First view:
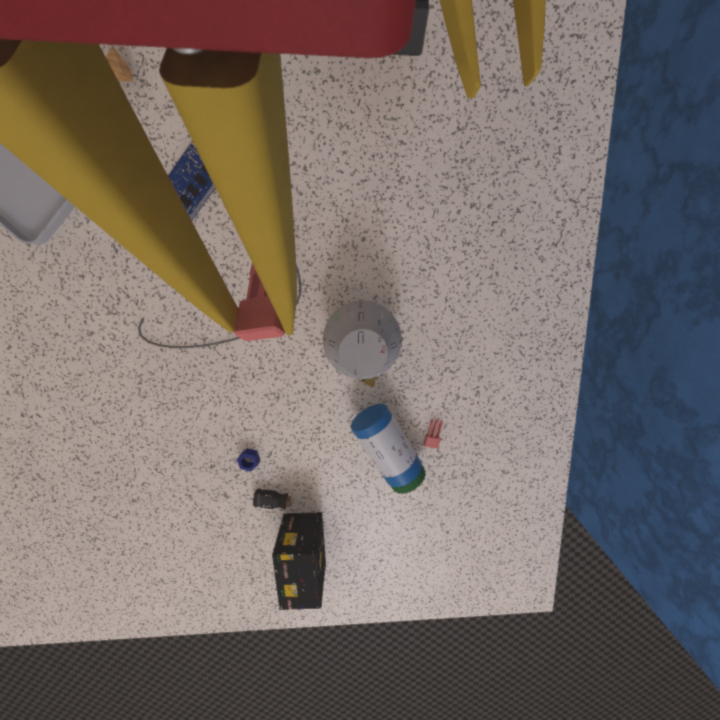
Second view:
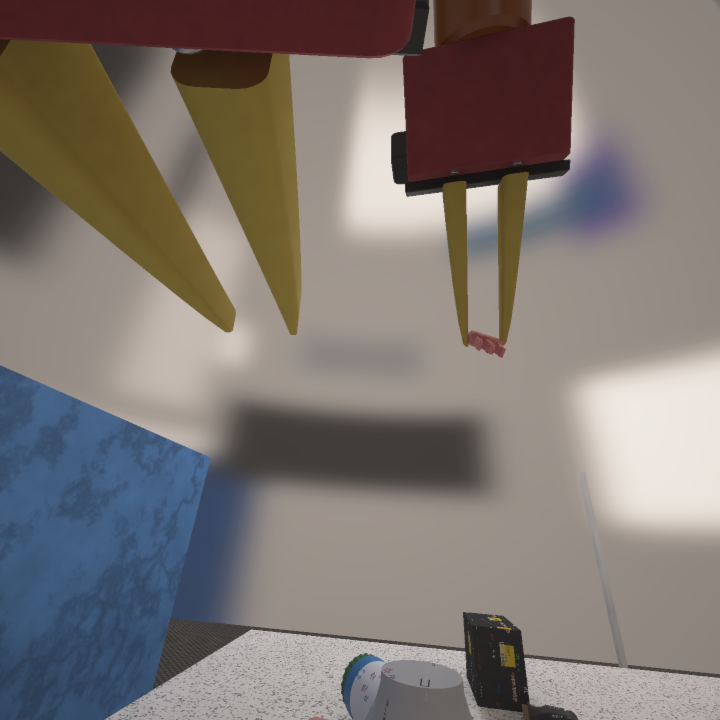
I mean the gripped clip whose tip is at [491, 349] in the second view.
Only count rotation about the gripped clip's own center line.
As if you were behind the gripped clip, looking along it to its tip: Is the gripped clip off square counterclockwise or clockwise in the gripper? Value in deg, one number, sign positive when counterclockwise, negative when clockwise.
21
